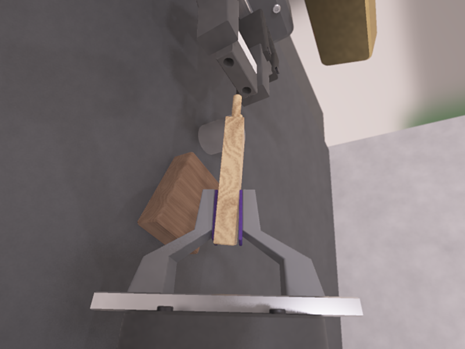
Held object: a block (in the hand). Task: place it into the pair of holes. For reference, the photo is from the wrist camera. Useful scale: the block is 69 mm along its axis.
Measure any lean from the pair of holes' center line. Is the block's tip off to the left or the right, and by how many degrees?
The right, 3°

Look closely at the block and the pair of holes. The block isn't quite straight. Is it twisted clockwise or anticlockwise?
clockwise

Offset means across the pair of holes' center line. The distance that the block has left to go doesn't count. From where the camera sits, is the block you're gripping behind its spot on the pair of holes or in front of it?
Behind

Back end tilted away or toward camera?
away

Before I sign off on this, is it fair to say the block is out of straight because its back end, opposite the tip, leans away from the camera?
Yes
